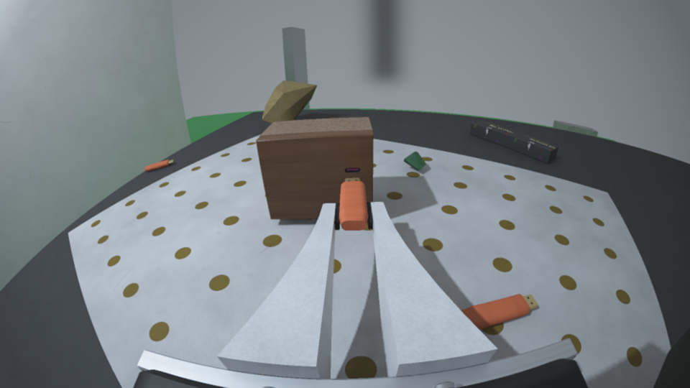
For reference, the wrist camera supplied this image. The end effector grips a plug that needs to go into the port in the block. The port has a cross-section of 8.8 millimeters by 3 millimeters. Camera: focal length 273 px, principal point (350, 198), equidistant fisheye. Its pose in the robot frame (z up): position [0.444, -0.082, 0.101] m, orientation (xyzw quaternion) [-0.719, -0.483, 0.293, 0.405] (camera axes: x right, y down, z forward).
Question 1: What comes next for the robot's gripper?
It's lined up and straight, so push it straight in.
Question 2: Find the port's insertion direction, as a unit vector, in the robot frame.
[-0.93, 0.35, 0.00]
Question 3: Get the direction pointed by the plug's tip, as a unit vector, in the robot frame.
[-0.93, 0.36, 0.01]
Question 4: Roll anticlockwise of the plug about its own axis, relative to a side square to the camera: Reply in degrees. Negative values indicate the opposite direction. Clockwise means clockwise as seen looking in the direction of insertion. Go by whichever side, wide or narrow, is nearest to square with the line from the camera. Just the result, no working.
0
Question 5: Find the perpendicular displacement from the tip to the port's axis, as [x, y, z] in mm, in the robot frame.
[0.0, 0.0, 0.1]
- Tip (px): (352, 179)
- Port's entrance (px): (352, 170)
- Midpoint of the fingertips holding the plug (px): (353, 205)
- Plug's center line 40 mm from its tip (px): (353, 224)
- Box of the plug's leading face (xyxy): [344, 177, 360, 182]
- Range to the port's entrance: 15.4 cm
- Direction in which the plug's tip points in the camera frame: [0.00, -0.51, 0.86]
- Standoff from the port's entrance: 12.1 mm
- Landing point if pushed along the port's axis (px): (352, 170)
